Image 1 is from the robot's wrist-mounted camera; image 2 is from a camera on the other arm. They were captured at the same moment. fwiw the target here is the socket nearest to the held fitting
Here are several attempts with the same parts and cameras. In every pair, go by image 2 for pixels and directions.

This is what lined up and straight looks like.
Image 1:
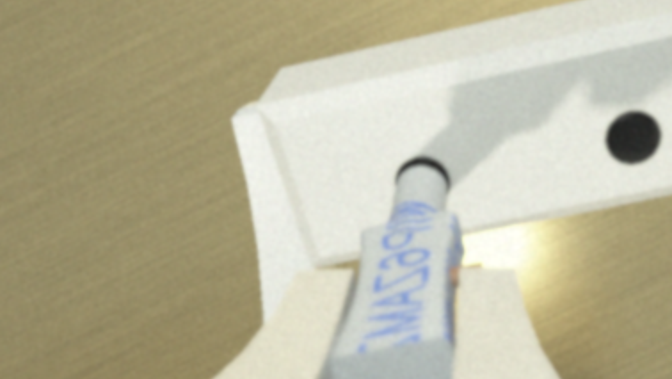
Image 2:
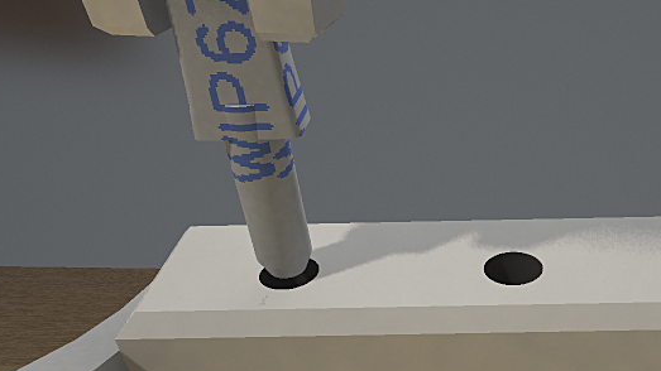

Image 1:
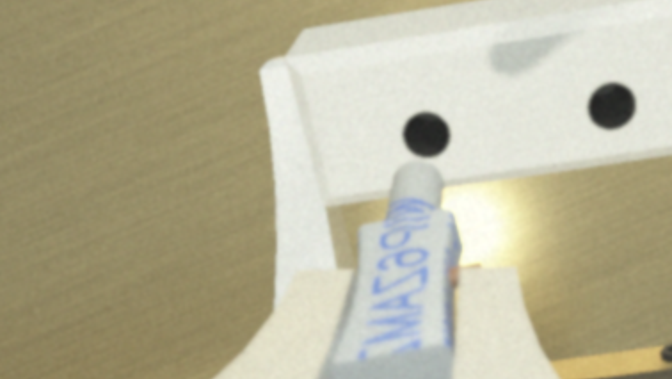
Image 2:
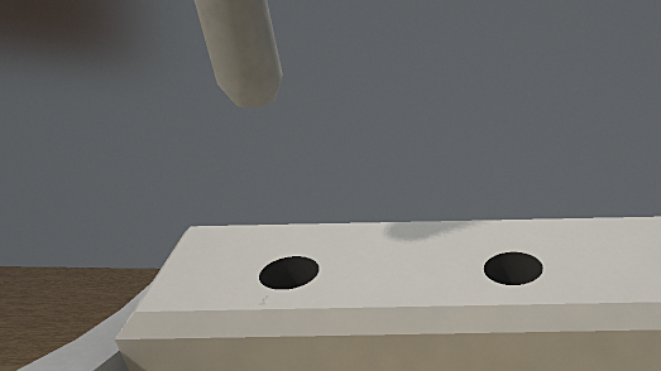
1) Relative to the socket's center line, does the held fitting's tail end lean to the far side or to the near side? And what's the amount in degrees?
near side, 2 degrees
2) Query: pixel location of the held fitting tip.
[255, 99]
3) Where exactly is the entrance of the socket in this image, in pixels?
[289, 272]
